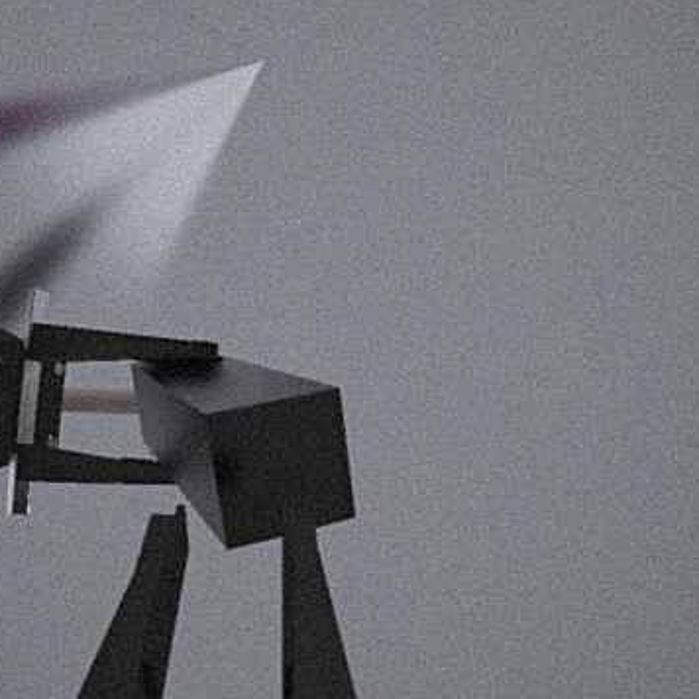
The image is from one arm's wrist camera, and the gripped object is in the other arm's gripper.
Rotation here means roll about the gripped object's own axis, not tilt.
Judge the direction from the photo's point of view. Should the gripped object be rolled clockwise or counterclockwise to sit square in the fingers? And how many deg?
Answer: clockwise, 16 degrees
